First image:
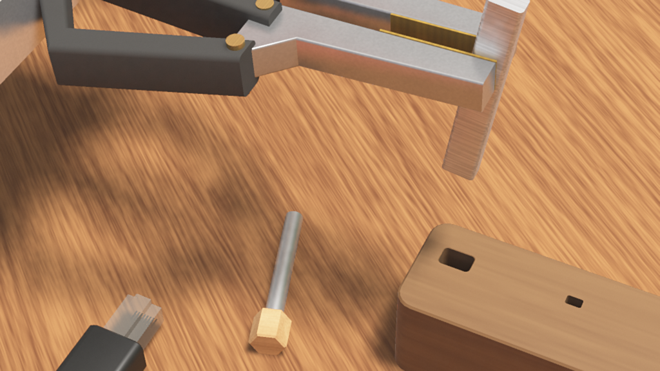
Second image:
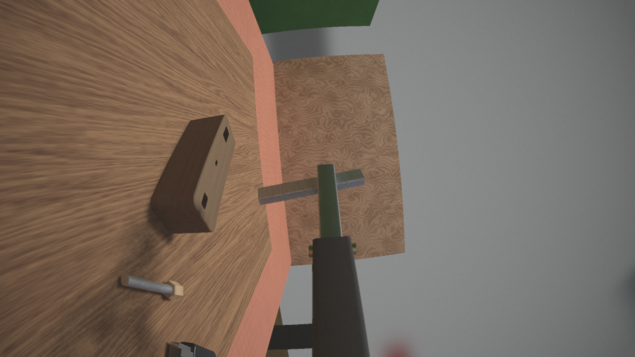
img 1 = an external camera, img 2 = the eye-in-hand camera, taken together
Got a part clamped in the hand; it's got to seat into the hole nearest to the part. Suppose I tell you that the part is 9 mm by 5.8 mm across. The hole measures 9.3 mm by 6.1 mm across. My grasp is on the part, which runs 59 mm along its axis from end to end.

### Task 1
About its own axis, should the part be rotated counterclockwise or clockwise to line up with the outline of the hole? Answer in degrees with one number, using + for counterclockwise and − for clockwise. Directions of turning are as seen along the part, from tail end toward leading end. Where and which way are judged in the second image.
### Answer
0
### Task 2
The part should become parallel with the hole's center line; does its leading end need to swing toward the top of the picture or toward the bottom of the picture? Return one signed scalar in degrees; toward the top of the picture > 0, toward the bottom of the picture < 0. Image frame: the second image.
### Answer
6
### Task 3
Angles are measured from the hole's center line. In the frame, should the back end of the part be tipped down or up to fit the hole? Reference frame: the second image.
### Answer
down
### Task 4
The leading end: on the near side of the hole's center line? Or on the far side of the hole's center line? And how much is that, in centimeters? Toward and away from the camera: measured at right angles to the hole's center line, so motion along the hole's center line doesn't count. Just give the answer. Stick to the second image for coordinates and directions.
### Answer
0.32 cm to the near side
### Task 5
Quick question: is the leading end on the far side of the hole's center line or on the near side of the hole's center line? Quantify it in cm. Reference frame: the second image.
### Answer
0.32 cm to the near side
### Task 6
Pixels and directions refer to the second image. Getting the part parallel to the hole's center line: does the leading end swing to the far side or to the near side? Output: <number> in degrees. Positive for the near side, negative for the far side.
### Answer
-4
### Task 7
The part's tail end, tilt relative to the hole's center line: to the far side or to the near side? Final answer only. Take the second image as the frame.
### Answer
Far side
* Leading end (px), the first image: (460,167)
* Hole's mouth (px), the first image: (456,259)
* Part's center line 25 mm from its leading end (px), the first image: (479,101)
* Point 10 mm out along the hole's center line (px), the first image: (459,236)
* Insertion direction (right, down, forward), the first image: [0.01, 0.67, 0.74]
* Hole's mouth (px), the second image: (204,201)
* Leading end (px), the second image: (259,196)
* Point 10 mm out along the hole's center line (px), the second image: (220,199)
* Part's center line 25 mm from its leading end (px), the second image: (303,188)
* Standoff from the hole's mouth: 3.47 cm
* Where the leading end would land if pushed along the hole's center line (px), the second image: (202,201)
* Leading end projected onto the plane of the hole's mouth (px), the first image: (452,251)
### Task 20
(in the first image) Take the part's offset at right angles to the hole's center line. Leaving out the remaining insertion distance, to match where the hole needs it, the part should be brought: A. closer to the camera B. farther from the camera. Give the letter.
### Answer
A
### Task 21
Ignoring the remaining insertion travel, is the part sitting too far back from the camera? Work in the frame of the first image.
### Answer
Yes.
